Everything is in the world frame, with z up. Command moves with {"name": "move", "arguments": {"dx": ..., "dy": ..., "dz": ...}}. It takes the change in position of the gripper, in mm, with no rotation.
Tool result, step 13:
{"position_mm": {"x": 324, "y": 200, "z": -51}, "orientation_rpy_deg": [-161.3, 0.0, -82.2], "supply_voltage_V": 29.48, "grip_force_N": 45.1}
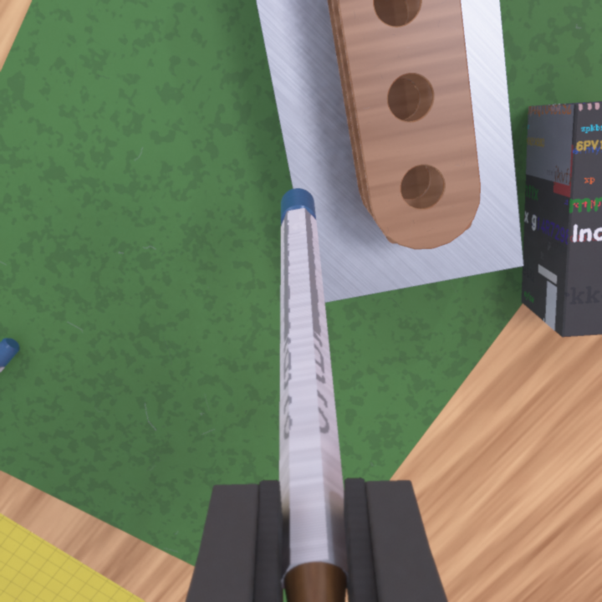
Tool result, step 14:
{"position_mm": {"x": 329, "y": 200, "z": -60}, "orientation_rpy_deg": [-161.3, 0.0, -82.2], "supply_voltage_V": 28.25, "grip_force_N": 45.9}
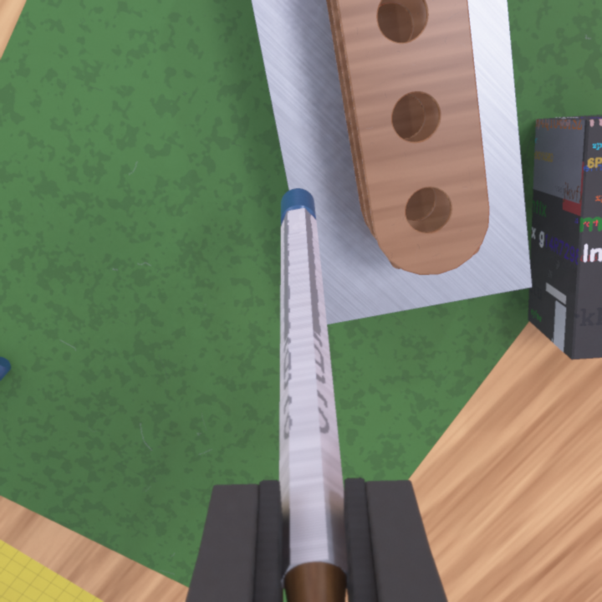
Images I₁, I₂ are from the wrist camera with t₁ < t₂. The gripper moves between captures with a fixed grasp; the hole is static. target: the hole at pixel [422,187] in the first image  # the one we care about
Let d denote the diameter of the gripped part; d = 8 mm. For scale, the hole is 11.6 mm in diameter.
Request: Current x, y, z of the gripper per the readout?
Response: {"x": 329, "y": 200, "z": -60}
